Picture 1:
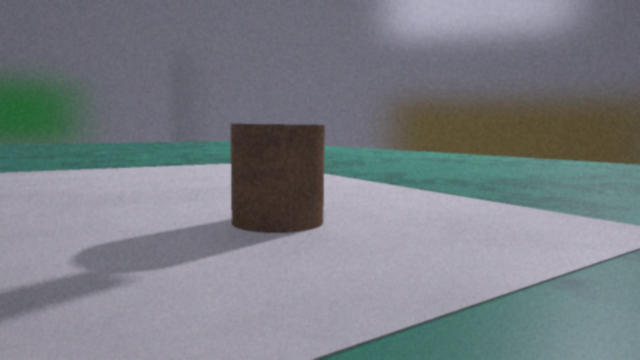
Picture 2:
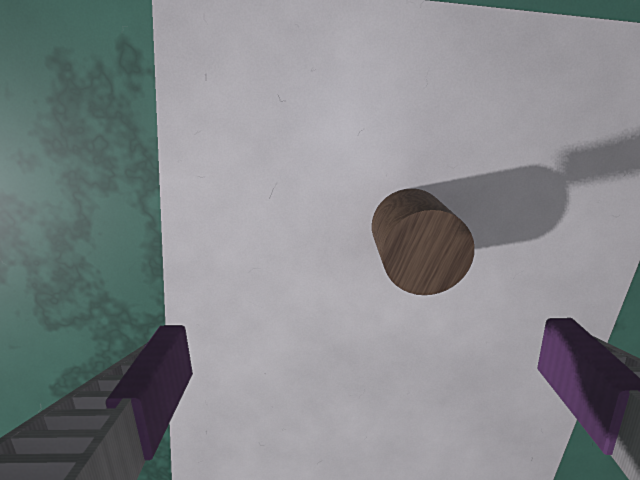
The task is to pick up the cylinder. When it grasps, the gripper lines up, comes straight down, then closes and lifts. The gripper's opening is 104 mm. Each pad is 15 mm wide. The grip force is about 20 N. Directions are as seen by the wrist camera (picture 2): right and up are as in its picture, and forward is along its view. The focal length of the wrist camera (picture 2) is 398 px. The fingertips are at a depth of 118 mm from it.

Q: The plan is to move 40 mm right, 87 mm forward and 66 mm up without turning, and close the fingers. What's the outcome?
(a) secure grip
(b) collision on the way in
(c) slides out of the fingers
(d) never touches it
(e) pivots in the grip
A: d
